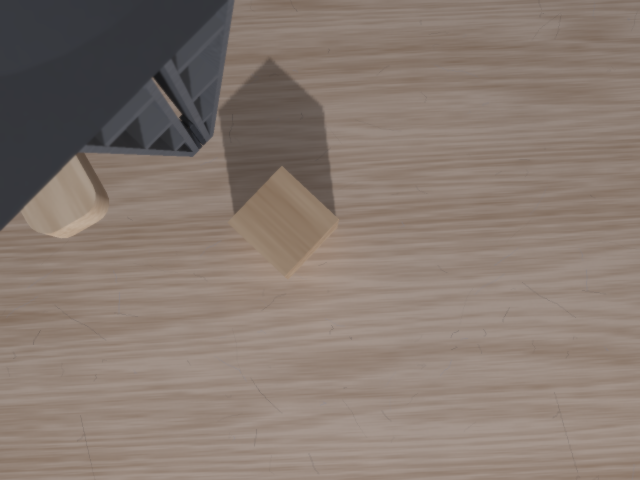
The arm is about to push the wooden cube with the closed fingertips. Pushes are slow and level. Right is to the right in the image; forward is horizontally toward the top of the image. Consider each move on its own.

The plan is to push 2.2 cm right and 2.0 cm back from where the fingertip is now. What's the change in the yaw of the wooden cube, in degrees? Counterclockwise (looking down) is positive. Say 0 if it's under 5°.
0

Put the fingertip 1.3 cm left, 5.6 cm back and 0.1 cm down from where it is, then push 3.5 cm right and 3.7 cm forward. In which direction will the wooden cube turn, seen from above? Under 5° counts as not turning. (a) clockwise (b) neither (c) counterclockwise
a

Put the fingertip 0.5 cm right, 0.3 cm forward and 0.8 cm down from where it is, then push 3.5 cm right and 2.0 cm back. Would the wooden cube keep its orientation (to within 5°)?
No
